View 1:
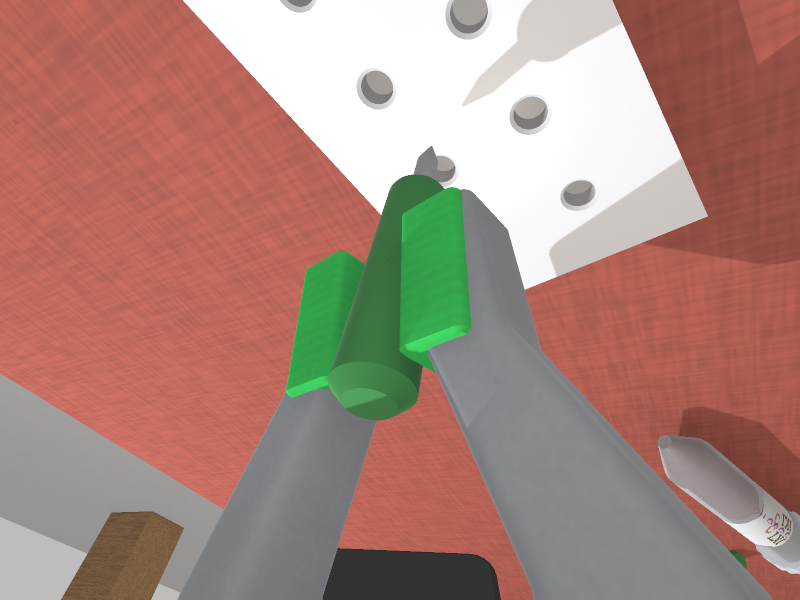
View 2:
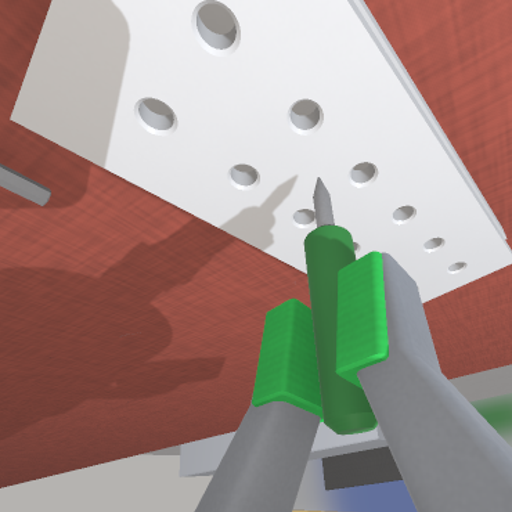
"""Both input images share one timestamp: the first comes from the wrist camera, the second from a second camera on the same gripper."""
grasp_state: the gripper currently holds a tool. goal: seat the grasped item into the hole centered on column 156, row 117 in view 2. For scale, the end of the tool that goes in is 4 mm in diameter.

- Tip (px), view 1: (431, 147)
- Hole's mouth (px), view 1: (579, 195)
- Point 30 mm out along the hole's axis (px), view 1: (596, 288)
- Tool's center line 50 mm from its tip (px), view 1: (384, 340)
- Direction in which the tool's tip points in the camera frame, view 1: [0.16, -0.71, 0.69]
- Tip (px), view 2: (318, 178)
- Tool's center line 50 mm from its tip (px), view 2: (348, 378)
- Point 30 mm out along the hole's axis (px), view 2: (142, 229)
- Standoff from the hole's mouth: 7.8 mm
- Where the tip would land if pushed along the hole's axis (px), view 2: (315, 155)
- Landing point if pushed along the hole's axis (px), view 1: (435, 129)
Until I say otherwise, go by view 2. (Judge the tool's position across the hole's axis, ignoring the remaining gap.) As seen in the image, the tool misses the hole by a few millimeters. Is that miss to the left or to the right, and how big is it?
To the right, 34.8 mm
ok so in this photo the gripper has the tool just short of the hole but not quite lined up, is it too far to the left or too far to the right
too far to the right
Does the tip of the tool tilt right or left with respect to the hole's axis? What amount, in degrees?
Right, 0.1 degrees
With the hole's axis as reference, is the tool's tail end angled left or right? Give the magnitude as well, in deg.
Left, 0.1 degrees
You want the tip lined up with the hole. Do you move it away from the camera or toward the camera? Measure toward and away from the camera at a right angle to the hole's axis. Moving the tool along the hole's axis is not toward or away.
Toward
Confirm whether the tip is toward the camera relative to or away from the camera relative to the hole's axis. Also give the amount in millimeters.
Away, 5.1 mm
